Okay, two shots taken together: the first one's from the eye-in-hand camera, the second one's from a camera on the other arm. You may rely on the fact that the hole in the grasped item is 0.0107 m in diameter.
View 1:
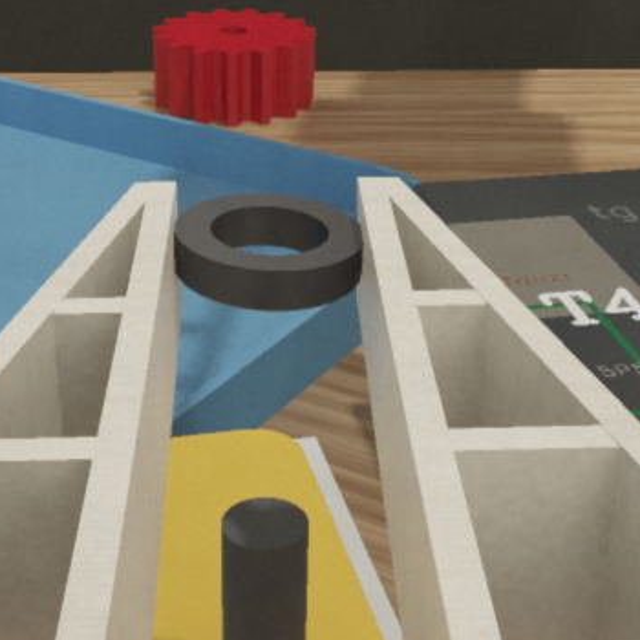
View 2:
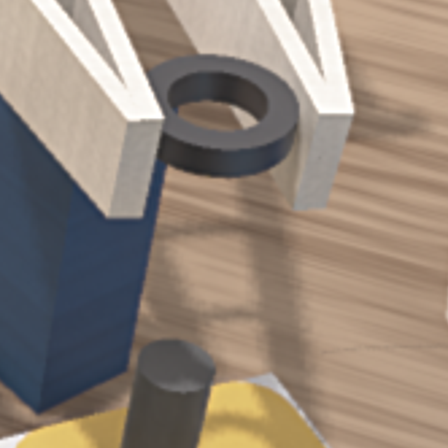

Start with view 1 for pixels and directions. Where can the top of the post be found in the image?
(265, 522)
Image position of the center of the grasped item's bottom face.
(267, 270)
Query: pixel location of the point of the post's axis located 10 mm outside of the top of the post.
(265, 440)
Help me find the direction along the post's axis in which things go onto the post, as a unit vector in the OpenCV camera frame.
[-0.01, 0.90, 0.44]
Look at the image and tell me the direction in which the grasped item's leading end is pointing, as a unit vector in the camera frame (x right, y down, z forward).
[-0.06, 0.90, 0.43]
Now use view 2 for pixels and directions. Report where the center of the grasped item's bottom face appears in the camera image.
(213, 131)
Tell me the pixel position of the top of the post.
(176, 364)
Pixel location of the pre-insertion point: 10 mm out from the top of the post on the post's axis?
(190, 299)
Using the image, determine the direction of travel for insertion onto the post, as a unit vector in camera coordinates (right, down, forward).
[-0.08, 0.76, 0.65]
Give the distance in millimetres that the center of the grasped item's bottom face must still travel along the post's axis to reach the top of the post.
30.6 mm
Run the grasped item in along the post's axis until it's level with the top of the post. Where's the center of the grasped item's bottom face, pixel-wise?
(168, 344)
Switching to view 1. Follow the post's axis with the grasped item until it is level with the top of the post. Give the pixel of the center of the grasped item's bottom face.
(265, 543)
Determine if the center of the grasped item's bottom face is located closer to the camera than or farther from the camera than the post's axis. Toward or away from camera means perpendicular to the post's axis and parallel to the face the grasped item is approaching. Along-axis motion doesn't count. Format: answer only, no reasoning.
closer
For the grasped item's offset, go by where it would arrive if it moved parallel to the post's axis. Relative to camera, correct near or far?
Far
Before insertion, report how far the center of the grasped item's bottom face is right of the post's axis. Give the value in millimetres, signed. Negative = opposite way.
0.0
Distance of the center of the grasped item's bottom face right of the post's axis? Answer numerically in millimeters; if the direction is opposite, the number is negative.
0.0
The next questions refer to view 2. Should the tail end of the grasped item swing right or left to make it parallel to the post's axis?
right
